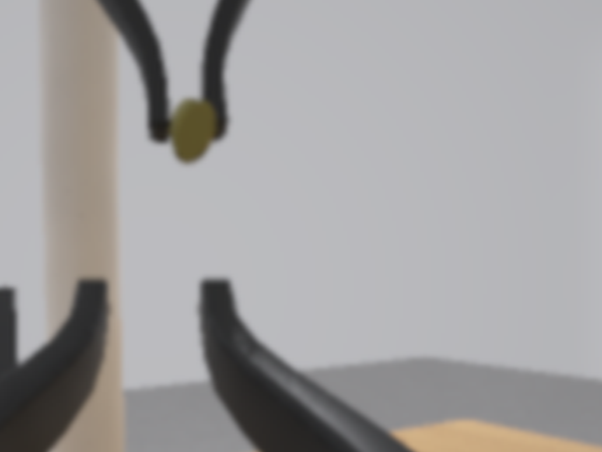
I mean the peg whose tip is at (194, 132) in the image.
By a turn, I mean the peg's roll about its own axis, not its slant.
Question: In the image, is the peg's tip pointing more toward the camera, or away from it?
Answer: toward
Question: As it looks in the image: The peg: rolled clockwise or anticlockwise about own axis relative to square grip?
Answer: clockwise
